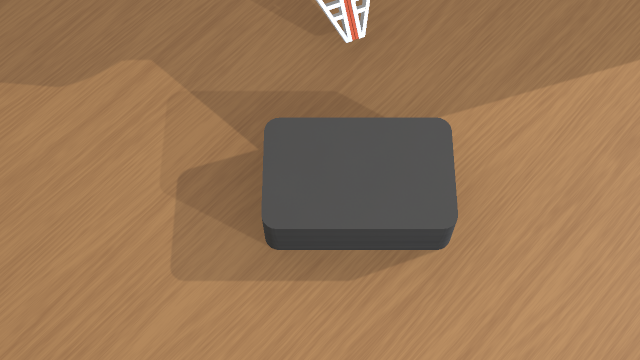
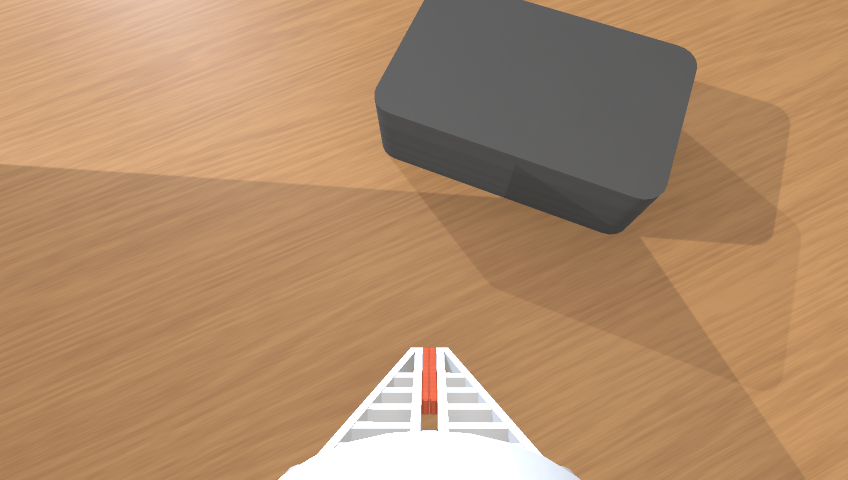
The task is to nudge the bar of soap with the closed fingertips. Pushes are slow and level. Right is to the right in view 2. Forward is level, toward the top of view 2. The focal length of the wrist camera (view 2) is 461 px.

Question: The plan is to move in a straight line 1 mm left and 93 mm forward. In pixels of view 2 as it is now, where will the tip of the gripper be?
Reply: (424, 90)

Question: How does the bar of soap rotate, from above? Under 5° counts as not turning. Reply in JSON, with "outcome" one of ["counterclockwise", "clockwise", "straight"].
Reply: {"outcome": "clockwise"}
